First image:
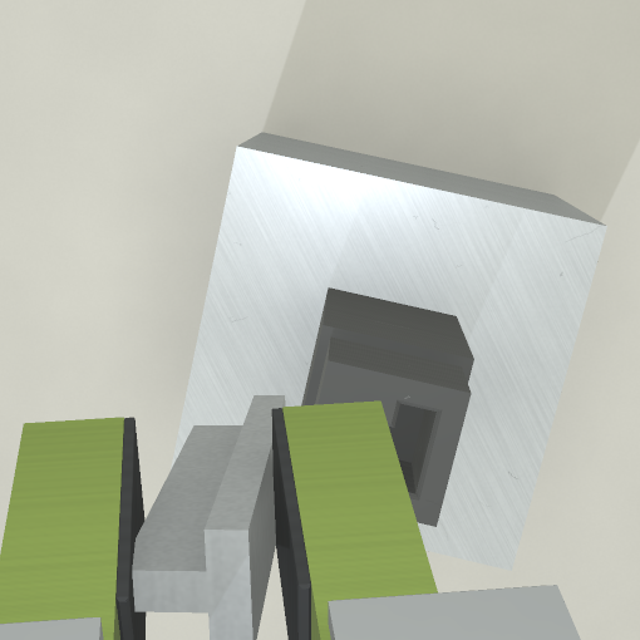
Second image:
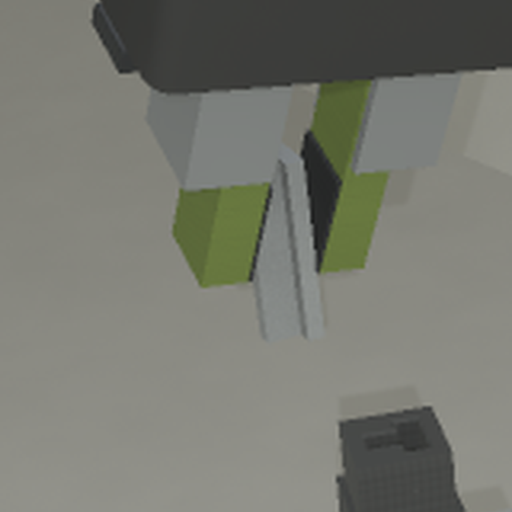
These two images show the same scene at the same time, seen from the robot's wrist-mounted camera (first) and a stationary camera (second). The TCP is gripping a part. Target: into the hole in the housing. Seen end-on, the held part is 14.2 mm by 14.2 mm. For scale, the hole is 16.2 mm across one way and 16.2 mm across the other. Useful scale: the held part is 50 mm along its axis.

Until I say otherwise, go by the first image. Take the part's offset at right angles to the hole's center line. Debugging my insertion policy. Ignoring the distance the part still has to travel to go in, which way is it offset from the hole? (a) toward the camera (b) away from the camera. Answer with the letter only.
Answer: a
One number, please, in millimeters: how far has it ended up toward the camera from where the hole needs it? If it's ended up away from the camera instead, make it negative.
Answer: +9.0 mm
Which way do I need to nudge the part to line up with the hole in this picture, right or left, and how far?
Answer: Right, 23.5 mm
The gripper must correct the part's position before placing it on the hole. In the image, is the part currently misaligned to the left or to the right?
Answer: To the left
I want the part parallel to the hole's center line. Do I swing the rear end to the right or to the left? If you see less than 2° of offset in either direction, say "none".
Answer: none
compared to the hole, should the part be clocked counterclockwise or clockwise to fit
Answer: clockwise
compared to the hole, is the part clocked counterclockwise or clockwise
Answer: counterclockwise
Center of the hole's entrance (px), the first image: (382, 444)
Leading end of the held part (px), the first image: (240, 440)
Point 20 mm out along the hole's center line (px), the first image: (385, 484)
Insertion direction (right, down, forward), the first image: [0.11, -0.18, 0.98]
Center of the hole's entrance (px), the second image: (394, 436)
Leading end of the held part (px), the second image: (289, 333)
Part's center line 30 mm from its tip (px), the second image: (275, 230)
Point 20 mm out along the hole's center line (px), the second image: (388, 372)
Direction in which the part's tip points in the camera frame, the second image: [0.04, 0.84, 0.54]
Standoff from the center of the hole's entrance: 32.9 mm
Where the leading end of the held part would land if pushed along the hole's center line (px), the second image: (301, 440)
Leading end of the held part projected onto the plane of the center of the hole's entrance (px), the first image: (259, 381)
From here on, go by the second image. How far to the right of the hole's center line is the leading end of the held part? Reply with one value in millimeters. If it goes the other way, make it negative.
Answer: -25.0
